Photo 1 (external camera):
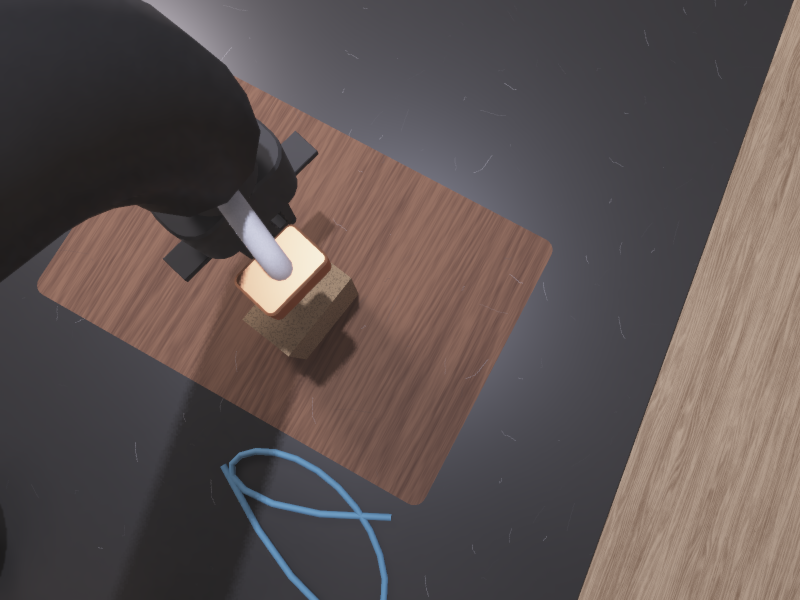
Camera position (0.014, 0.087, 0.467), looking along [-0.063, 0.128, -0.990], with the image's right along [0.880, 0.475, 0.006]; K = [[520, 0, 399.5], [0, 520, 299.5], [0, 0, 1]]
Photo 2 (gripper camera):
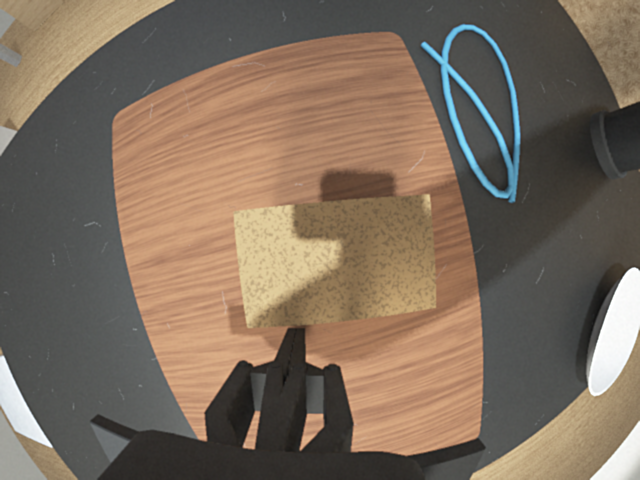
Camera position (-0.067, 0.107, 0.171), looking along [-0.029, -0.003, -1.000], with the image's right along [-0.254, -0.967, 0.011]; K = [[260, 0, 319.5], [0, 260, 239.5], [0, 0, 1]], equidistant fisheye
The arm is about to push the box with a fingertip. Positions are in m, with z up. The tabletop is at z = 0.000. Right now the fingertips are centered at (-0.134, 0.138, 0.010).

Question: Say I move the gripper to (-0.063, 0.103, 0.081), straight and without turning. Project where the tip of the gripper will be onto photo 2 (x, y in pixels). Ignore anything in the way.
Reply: (323, 217)

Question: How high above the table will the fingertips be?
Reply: 0.081 m

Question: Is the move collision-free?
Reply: No.
